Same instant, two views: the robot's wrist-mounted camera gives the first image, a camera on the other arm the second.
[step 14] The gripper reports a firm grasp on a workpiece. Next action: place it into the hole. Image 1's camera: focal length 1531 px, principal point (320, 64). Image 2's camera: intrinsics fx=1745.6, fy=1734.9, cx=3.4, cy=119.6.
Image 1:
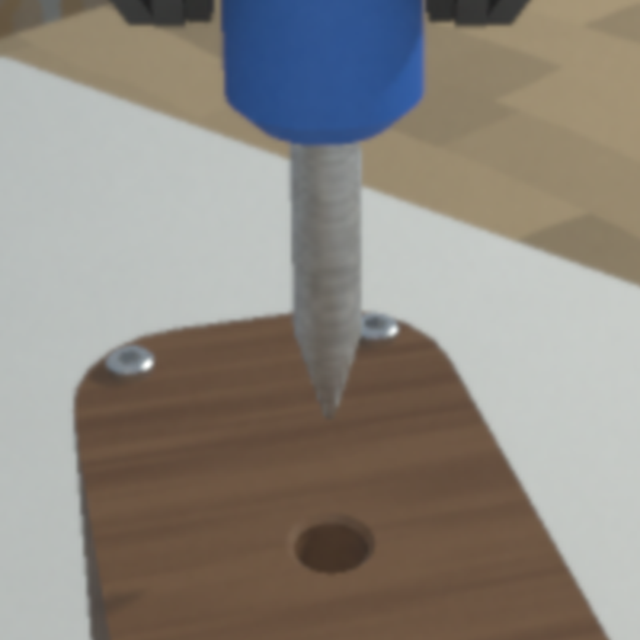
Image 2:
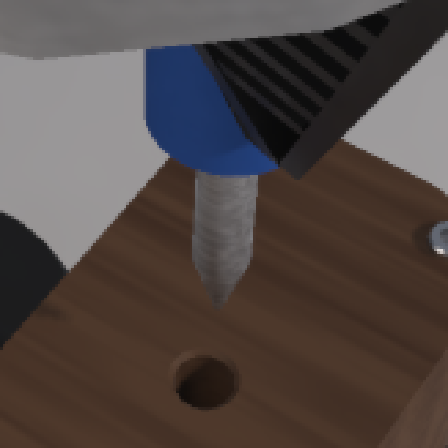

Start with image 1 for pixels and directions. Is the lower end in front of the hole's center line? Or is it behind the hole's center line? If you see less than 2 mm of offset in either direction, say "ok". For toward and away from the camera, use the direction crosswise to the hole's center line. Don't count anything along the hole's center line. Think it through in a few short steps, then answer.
Image 1: lower end at (329, 416), hole at (330, 542)
Image 2: lower end at (217, 306), hole at (203, 378)
Let g be the gap along the axis, d the offset away from image 1's camera, and s the offset to the right in image 1
s ≈ -0.1 mm
In image 1 it looks 8.8 mm out along the axis: 0.76 g + 0.65 d = 8.8
In image 2 it looks 1.0 mm across the axis (right is positive): 0.73 d + 0.69 s = 1.0
Solving: g = 10.3 mm, d = 1.5 mm
So: ok

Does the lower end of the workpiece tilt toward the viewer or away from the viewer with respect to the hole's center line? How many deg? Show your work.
Lower end at (329, 416)
30 mm back along its center line: (322, 29)
If it were straight, that would be at (330, 36)
The difference has a component of 7.5 px away from the viewer
At about 5.8 px/mm, that's 7.5 / 5.8 = 1.3 mm
Its upper end leans asin(1.3 / 30) = 2° that way, so its lower end points toward the viewer
So: toward, 2 degrees

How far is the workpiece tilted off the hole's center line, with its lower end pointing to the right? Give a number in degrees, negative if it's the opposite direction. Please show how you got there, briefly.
Lower end at (329, 416)
30 mm back along its center line: (322, 29)
If it were straight, that would be at (330, 36)
The difference has a component of 7.7 px to the left
At about 15.27 px/mm, that's 7.7 / 15.27 = 0.5 mm
Its upper end leans asin(0.5 / 30) = 1° that way, so its lower end points to the right
So: 1
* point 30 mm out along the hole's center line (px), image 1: (332, 186)
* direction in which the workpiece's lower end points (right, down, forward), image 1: [0.02, 0.93, 0.36]
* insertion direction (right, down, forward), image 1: [0.00, 0.92, 0.40]
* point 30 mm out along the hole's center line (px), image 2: (209, 179)
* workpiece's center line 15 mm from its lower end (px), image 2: (225, 197)
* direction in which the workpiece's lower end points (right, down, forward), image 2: [0.05, 0.67, 0.74]
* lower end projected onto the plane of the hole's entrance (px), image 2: (215, 368)
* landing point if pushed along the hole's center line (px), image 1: (329, 528)

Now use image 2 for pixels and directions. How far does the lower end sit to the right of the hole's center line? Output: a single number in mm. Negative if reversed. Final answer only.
1.0

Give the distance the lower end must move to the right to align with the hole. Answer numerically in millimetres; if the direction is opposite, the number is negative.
-1.0
